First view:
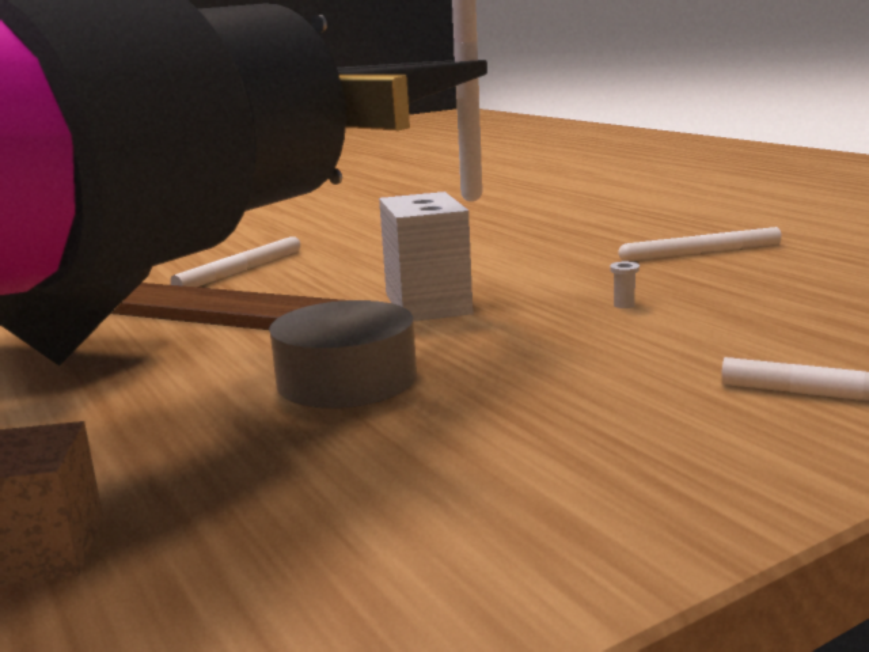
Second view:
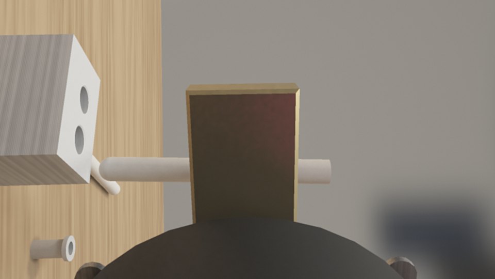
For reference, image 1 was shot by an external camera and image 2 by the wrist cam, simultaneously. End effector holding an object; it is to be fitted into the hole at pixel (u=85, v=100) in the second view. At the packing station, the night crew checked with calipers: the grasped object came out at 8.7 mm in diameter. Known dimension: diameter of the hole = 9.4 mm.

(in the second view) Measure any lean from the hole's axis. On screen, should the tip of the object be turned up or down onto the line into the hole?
down
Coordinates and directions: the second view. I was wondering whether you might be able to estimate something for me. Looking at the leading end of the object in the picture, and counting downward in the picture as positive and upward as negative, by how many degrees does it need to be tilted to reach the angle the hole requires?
+2°
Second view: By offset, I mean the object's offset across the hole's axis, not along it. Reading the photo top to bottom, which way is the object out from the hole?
Toward the bottom
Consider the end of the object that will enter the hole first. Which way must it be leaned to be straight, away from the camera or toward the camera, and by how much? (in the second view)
Toward the camera, 2°
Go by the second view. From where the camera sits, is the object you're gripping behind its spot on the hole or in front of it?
Behind
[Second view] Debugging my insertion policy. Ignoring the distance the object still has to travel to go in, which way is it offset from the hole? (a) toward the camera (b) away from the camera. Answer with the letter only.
b
